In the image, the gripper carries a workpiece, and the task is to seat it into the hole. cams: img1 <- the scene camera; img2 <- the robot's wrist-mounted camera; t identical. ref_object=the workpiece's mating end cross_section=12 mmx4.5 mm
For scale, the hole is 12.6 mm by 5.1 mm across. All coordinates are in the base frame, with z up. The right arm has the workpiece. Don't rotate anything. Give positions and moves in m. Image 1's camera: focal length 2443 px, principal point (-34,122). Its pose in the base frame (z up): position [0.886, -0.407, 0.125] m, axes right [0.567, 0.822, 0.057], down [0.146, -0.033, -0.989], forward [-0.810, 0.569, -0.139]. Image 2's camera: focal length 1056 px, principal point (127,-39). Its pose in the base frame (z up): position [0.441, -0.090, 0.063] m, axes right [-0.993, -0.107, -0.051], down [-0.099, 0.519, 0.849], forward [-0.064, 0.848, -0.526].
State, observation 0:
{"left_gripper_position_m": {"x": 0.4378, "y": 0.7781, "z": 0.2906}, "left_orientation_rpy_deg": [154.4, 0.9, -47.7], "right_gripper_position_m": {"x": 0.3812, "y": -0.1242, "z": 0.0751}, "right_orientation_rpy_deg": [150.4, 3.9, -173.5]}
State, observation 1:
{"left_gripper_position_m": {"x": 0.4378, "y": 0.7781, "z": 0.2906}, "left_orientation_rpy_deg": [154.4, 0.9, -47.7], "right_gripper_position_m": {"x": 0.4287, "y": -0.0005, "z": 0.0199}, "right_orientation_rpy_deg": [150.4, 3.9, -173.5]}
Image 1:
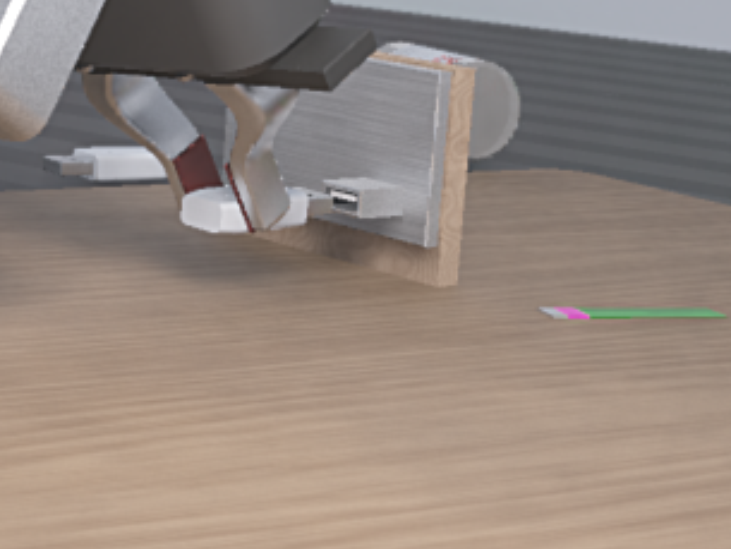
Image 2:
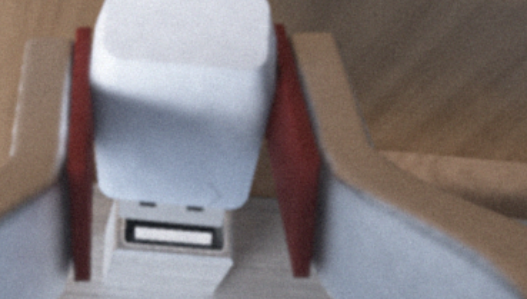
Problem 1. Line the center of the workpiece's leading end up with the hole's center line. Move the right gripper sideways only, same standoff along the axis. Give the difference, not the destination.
{"x": -0.0019, "y": 0.0000, "z": -0.0008}
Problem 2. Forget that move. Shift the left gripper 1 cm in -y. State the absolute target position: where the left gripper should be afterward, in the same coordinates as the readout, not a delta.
{"x": 0.4378, "y": 0.7681, "z": 0.2906}
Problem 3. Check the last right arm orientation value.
[150.4, 3.9, -173.5]
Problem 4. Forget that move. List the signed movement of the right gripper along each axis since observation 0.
{"x": 0.0475, "y": 0.1237, "z": -0.0552}
